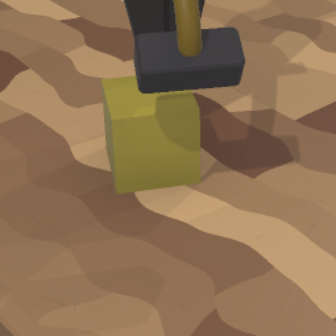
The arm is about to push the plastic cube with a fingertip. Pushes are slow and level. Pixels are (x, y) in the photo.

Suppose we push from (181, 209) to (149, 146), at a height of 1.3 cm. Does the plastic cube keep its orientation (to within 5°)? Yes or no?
Yes
